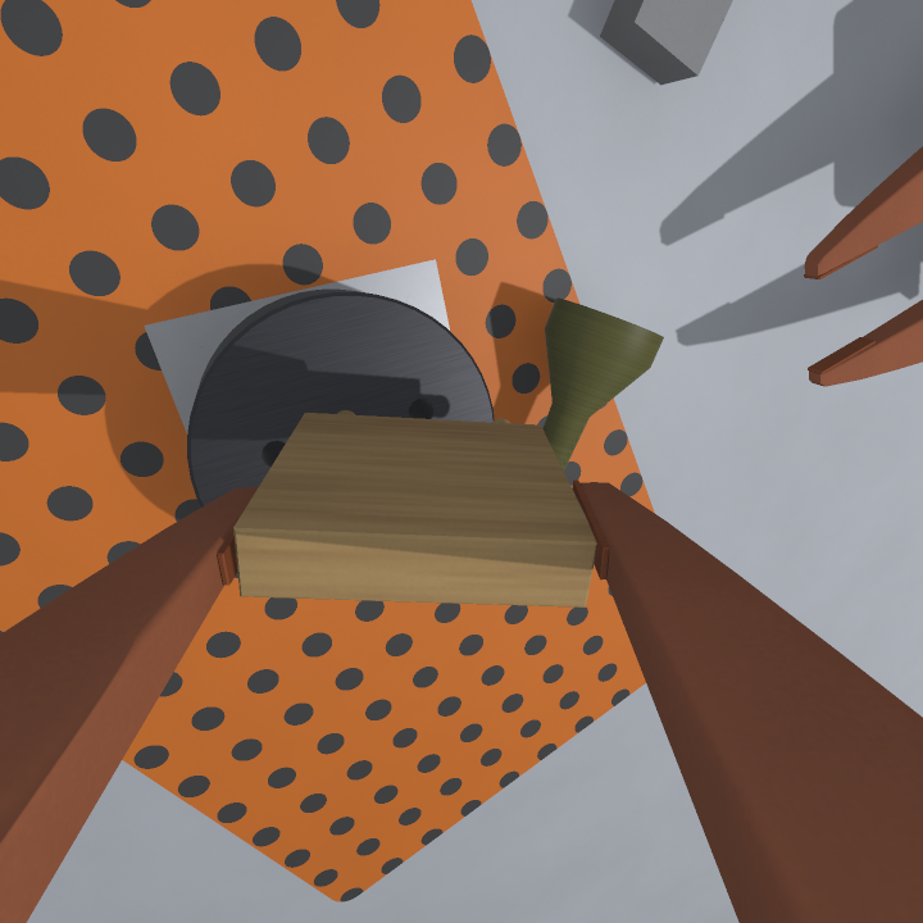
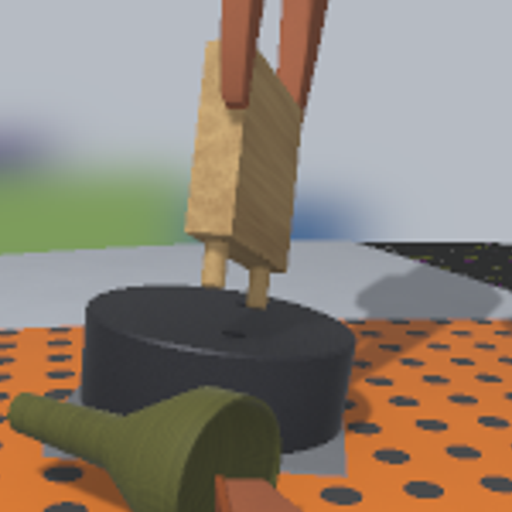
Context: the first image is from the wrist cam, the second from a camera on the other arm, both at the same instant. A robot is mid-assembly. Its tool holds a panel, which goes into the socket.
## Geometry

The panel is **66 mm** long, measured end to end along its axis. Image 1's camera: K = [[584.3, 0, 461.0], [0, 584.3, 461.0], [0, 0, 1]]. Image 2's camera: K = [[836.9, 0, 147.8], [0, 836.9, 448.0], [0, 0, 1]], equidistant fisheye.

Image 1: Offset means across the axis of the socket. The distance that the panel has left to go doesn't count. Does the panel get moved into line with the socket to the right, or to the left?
left
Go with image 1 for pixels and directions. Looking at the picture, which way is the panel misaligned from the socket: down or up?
Up
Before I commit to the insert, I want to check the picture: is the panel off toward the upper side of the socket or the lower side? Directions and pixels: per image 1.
It's off toward the upper side in the picture.
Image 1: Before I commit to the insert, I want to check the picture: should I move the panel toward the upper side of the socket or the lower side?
Move it toward the lower side in the picture.
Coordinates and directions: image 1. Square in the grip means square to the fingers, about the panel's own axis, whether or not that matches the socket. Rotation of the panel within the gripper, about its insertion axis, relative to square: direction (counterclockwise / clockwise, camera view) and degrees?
clockwise, 4.8°
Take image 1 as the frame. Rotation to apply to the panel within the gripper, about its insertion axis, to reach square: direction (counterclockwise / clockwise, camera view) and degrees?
counterclockwise, 4.8°
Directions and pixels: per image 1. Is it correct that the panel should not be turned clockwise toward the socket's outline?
Yes
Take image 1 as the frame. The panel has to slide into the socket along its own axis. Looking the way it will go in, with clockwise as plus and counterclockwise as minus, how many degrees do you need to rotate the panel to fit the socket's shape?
-14.9°
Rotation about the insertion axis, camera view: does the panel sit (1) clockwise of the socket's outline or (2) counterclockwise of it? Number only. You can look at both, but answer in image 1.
1
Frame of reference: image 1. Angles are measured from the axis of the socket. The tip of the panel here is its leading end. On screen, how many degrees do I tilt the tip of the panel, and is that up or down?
5.6°, down
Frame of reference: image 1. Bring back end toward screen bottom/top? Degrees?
Toward screen top, 5.6°
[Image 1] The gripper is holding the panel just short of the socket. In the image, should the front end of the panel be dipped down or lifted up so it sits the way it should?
down
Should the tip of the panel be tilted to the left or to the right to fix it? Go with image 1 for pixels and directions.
The tip should be tilted to the left.
